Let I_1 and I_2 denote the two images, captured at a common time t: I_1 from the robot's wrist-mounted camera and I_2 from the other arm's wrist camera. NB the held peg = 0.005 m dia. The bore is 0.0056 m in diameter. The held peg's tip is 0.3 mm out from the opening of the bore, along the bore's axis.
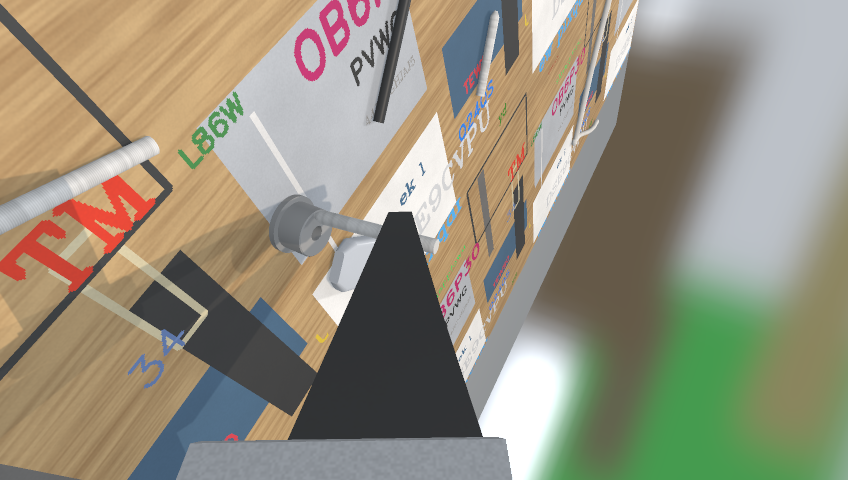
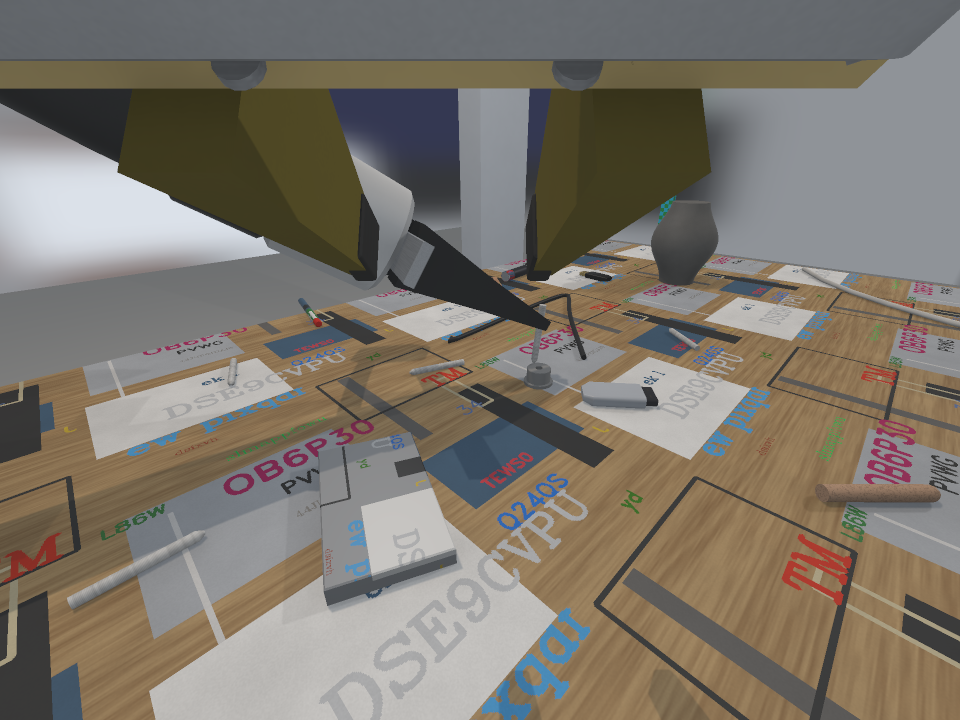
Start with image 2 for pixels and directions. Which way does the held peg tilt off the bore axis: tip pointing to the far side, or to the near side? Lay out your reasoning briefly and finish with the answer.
If it were straight, the held peg would be seen about 64° from end-on
It's seen about 69° from end-on
Its rear end leans 69 - 64 = 5° to the far side, so its tip points to the near side
=> Near side
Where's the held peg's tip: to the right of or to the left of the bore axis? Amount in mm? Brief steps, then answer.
Tip at [533, 363], bore at [539, 367]
Gap along the axis ≈ 0.3 mm
Pushed straight in, it lands at [533, 363]
Its miss has a component of 5.5 px left
Scale that way ≈ 1.32 px/mm
Offset = 5.5 / 1.32 = 4.2 mm
=> Left, 4.2 mm
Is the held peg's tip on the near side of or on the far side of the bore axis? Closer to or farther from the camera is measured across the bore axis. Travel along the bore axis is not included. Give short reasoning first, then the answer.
Image 2: tip at [533, 363], bore at [539, 367]
Image 1: tip at [315, 215], bore at [317, 233]
Let g be the gap along the axis, d the offset away from image 2's camera, and s the offset to the right in image 2
s ≈ -4.2 mm
In image 2 it looks 3.4 mm out along the axis: 0.89 g + 0.45 d = 3.4
In image 1 it looks -5.6 mm across the axis (down is positive): -0.96 d - 0.26 s = -5.6
Solving: g = 0.3 mm, d = 7.0 mm
=> Far side
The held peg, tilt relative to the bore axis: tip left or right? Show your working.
Tip at [533, 363]
30 mm back along its center line: [539, 325]
If it were straight, that would be at [535, 326]
The difference has a component of 3.8 px right
At about 1.36 px/mm, that's 3.8 / 1.36 = 2.8 mm
Its rear end leans asin(2.8 / 30) = 5° that way, so its tip points left
=> Left
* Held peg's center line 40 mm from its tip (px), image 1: [419, 242]
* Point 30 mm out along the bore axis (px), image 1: [386, 261]
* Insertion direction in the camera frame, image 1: [-0.86, -0.32, 0.39]
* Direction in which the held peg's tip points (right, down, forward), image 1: [-0.92, -0.23, 0.32]
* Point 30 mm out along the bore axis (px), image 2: [541, 330]
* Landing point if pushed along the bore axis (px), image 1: [314, 215]
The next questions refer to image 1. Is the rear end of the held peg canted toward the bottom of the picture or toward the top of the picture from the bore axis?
Up
